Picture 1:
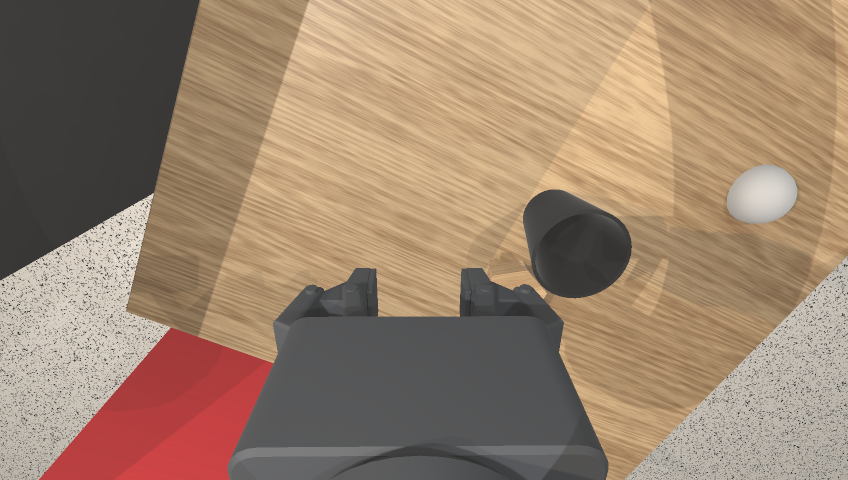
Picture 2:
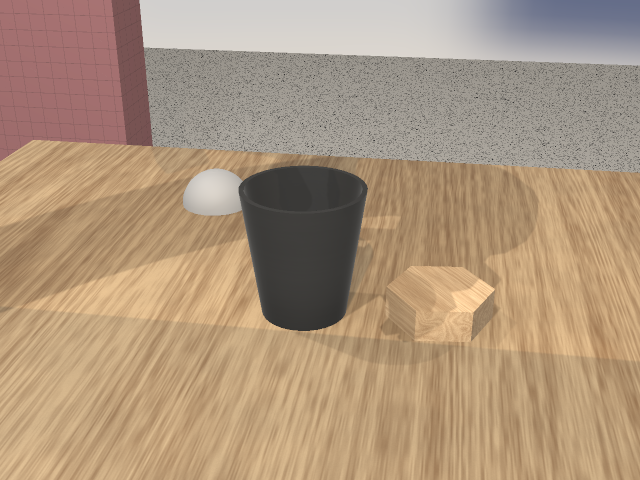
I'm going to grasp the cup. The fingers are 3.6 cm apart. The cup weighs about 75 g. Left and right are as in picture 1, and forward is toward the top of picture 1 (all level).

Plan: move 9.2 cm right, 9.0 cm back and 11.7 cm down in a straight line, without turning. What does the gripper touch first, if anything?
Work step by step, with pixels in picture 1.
Path of the gripper's tip: [418, 290] to [538, 309]
Height above the table: 26.2 cm to 14.4 cm
Nothing is in the way.
Answer: Nothing
